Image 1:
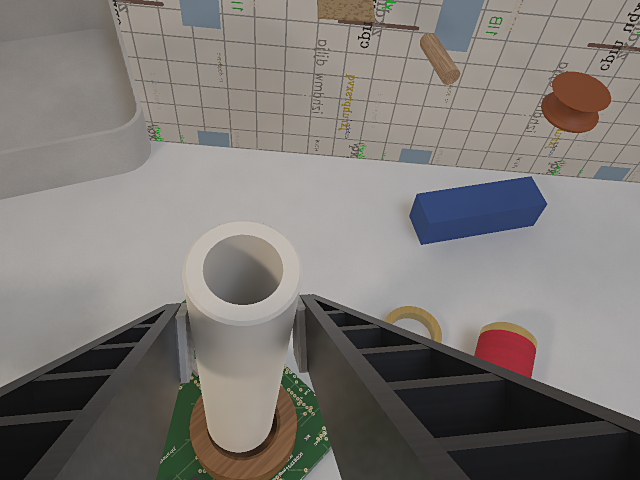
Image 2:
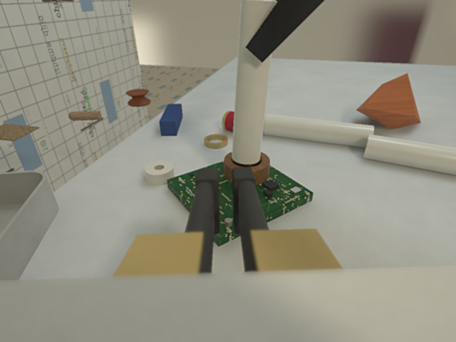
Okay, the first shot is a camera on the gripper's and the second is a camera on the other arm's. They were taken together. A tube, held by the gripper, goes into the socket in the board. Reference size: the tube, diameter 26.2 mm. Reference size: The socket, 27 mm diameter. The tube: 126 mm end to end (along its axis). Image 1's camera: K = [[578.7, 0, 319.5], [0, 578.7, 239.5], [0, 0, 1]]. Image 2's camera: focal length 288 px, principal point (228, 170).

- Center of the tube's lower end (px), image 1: (240, 418)
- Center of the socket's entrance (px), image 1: (243, 422)
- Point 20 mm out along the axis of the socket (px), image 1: (242, 406)
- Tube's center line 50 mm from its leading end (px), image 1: (240, 379)
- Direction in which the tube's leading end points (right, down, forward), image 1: [-0.12, 0.52, 0.85]
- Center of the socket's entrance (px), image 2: (246, 159)
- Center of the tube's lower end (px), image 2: (245, 157)
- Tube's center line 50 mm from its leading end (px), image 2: (250, 104)
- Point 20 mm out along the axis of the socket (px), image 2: (247, 140)
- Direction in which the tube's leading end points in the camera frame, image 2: [-0.05, 0.87, 0.49]
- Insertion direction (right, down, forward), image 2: [0.01, 0.85, 0.52]
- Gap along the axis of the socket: 2.6 mm
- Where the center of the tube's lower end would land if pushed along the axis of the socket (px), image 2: (245, 160)
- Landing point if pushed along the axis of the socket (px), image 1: (240, 420)
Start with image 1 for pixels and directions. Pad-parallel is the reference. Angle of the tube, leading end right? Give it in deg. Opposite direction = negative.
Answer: -2.3
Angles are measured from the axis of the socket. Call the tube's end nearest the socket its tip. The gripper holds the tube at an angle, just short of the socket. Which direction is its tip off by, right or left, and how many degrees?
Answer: Left, 2.1 degrees
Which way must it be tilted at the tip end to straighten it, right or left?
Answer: right
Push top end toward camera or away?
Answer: away
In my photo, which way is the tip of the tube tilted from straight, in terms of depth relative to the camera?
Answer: Away from the camera
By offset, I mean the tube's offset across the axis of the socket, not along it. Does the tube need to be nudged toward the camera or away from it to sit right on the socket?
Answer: Toward it
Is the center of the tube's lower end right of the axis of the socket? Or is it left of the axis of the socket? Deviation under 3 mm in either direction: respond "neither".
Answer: neither
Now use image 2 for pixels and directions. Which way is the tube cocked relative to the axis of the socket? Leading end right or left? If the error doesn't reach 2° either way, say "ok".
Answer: Left
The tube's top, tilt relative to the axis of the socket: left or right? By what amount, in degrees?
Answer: Right, 3.0°
